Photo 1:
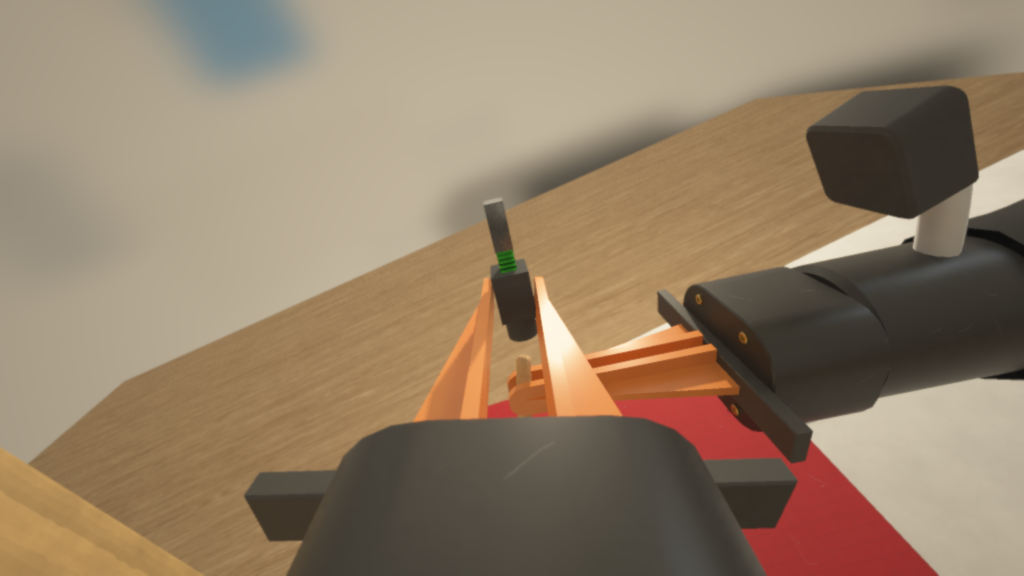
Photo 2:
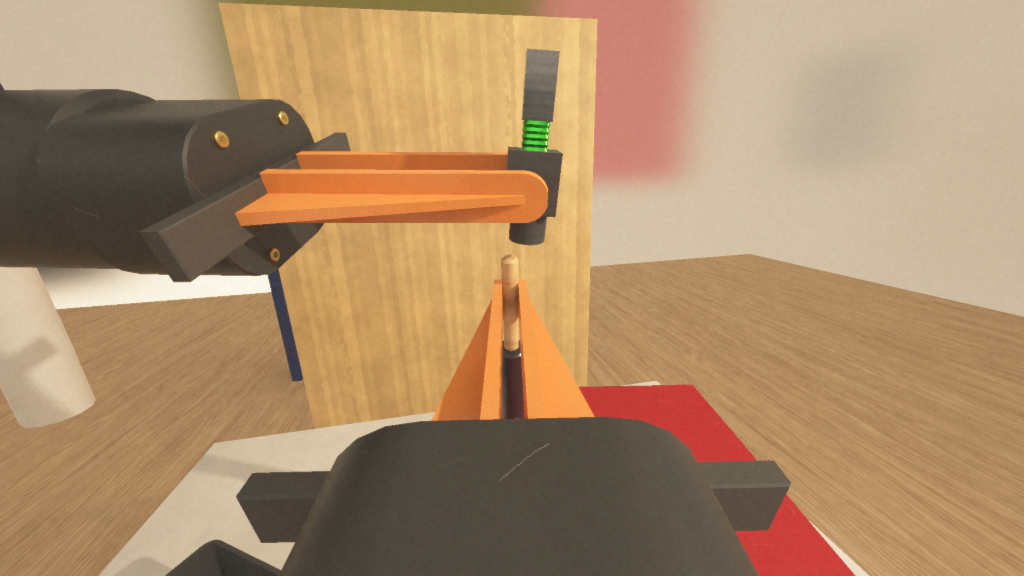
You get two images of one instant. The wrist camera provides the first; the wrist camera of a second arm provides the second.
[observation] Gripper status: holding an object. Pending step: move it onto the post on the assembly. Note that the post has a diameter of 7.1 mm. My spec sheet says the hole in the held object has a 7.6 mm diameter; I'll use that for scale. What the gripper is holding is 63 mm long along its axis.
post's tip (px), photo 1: (523, 357)
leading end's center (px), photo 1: (523, 334)
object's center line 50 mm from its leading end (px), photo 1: (499, 231)
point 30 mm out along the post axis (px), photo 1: (522, 300)
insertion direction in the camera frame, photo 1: [0.03, 0.90, 0.44]
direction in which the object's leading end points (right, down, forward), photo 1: [0.21, 0.90, 0.37]
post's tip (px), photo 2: (509, 257)
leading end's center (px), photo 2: (526, 239)
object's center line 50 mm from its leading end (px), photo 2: (538, 96)
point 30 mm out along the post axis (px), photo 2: (508, 185)
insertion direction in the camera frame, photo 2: [0.01, 0.81, 0.58]
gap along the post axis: 8.4 mm
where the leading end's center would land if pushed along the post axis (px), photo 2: (526, 258)
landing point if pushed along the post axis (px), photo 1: (523, 348)
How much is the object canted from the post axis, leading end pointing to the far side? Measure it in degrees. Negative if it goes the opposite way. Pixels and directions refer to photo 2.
-10
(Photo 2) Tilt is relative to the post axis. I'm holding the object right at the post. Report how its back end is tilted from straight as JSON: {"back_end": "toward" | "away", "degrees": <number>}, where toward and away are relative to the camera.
{"back_end": "away", "degrees": 10}
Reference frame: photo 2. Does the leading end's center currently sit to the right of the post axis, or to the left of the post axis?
right
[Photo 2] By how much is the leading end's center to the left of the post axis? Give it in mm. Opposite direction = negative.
-6.9
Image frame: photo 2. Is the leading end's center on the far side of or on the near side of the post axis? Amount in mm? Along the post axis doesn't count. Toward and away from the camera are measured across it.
near side, 0.7 mm
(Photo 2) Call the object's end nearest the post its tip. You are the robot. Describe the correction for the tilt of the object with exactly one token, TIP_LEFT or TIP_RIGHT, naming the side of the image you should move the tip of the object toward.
TIP_RIGHT
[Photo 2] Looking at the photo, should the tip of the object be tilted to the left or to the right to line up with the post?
To the right.
